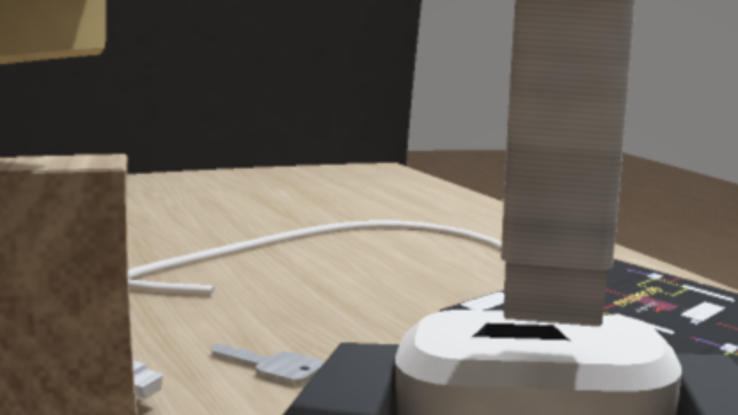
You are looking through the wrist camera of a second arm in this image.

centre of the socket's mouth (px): (520, 331)
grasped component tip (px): (553, 316)
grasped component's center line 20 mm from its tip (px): (564, 155)
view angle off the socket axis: 70°
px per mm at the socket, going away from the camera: 2.6
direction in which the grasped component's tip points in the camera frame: [-0.07, 0.94, 0.32]
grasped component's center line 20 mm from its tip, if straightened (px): (563, 154)
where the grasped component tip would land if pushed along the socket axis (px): (551, 353)
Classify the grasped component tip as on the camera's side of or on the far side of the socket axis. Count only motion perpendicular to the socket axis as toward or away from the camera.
camera's side
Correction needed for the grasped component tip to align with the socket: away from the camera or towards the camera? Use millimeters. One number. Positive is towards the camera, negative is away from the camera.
-7.5
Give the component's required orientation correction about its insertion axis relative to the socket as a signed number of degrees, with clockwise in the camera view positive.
-6°
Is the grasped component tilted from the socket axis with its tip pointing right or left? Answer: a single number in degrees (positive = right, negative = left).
-1
